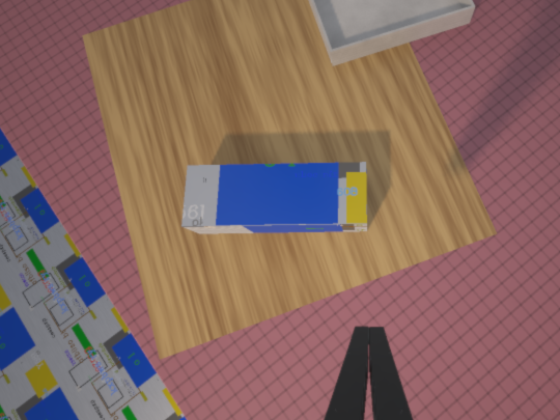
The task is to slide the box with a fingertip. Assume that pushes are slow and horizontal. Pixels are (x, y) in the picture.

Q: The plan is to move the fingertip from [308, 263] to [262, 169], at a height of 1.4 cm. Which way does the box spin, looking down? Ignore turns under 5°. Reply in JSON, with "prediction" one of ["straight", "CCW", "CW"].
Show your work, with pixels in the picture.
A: In the picture, it goes mostly up.
The center of mass is at [279, 199].
The push's line passes through the center of mass.
Pushing up, through the center of mass, slides it with almost no turn.
Answer: {"prediction": "straight"}
